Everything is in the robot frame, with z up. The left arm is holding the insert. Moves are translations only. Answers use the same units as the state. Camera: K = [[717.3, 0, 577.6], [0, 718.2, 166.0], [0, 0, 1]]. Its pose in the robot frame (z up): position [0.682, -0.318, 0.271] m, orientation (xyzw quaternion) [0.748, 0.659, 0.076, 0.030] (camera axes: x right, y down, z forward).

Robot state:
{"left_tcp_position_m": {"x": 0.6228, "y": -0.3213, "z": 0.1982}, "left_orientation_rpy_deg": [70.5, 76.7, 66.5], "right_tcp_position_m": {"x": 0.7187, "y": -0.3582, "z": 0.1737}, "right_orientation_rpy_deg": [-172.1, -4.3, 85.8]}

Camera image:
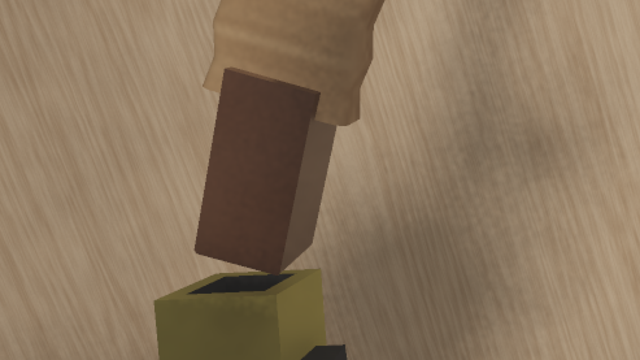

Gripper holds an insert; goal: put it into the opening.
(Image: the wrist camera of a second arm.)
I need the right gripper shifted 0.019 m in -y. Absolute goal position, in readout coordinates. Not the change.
{"x": 0.7187, "y": -0.3772, "z": 0.1737}

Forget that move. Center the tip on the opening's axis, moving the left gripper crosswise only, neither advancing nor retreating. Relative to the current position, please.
{"x": 0.0003, "y": -0.0058, "z": -0.0103}
